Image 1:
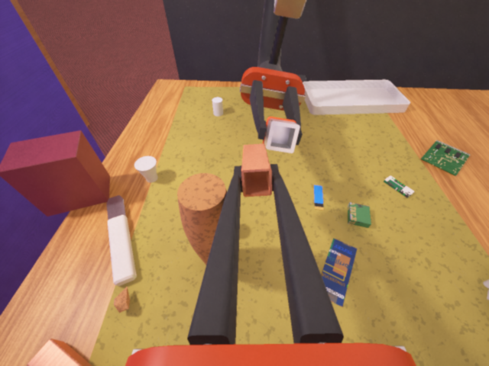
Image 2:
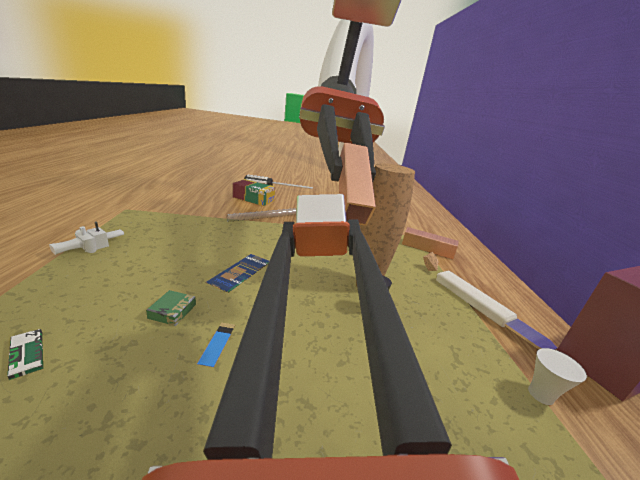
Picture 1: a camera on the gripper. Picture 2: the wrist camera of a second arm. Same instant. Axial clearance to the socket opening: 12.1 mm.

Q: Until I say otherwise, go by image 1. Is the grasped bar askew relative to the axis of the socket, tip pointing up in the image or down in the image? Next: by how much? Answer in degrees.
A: up, 1 degree

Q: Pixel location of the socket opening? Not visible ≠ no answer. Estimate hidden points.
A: (282, 137)

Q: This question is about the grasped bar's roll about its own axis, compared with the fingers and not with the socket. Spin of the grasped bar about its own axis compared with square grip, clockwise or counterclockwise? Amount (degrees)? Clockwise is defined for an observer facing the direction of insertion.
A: 0 degrees

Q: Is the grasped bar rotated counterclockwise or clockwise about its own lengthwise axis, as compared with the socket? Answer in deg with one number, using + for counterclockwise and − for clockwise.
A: 13

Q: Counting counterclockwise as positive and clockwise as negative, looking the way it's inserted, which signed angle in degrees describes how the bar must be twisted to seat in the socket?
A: -13°

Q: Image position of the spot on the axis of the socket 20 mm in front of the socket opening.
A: (286, 141)

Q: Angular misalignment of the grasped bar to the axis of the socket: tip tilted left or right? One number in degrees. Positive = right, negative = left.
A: 2

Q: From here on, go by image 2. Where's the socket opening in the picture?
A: (320, 210)

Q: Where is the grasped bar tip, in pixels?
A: (357, 214)

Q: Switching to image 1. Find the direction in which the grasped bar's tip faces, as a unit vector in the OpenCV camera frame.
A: [0.02, -0.40, 0.92]

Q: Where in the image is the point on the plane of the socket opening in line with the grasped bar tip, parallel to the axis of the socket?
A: (253, 151)

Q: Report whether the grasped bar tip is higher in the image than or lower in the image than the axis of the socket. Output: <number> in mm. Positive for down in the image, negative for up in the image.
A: 13.7

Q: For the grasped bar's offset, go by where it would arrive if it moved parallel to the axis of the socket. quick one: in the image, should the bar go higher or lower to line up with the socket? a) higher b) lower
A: a

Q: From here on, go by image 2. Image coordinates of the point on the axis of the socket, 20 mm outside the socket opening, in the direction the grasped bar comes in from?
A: (320, 188)

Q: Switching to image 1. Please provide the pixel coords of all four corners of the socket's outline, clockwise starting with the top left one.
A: (274, 125), (295, 128), (290, 149), (270, 146)

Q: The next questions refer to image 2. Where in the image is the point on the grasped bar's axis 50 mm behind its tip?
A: (353, 168)

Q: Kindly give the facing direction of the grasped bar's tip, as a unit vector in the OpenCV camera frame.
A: [-0.02, 0.78, -0.62]

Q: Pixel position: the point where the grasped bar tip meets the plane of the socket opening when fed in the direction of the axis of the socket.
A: (359, 228)

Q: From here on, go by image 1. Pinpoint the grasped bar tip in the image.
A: (254, 154)
